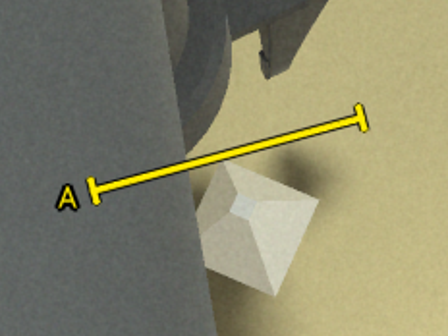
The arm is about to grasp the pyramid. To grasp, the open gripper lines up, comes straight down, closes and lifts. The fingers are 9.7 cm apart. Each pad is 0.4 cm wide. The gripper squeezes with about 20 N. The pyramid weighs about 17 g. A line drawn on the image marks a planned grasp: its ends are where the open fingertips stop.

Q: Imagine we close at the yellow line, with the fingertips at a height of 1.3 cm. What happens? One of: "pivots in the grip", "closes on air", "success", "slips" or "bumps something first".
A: closes on air
